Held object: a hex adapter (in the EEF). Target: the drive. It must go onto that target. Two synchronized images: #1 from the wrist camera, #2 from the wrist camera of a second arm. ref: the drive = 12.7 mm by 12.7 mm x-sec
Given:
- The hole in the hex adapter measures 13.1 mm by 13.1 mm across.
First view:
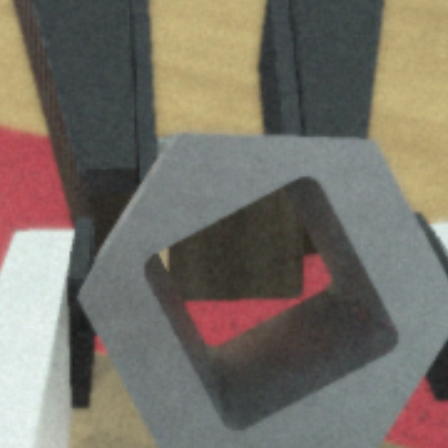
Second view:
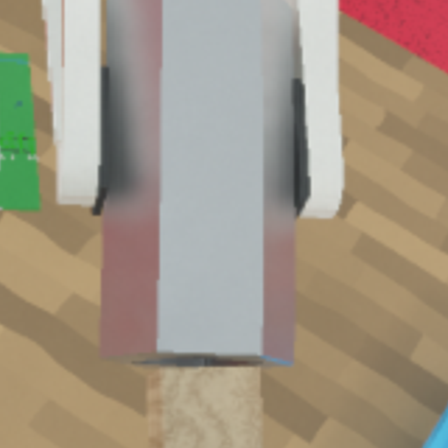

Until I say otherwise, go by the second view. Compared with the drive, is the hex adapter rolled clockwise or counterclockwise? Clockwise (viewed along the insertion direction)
Counterclockwise

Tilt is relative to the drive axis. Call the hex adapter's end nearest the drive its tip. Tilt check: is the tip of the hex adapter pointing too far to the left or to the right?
left

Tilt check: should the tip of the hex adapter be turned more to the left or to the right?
right

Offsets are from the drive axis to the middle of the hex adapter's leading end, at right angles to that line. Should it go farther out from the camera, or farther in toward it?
Farther in toward the camera, 2 mm.

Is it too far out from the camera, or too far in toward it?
Too far out from the camera, 2 mm.
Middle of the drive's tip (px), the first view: (235, 232)
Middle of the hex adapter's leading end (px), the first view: (238, 254)
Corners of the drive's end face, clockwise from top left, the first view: (166, 165), (302, 163), (304, 298), (168, 302)
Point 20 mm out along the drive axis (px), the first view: (258, 246)
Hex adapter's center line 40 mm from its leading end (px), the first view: (263, 291)
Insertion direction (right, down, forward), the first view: [-0.07, -0.04, 1.00]
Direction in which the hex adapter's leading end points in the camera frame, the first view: [-0.02, -0.04, 1.00]
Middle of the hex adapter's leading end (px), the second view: (197, 362)
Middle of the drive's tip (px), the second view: (201, 371)
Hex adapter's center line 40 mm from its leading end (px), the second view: (200, 66)
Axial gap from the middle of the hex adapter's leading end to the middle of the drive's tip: 0.1 cm
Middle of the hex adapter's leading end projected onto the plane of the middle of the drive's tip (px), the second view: (197, 372)
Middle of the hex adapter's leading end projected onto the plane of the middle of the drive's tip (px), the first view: (237, 253)

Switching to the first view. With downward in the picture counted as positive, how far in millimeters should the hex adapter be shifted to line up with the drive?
-2 mm

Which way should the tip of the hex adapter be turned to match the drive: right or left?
Left

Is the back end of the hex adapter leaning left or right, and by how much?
Left, 3°
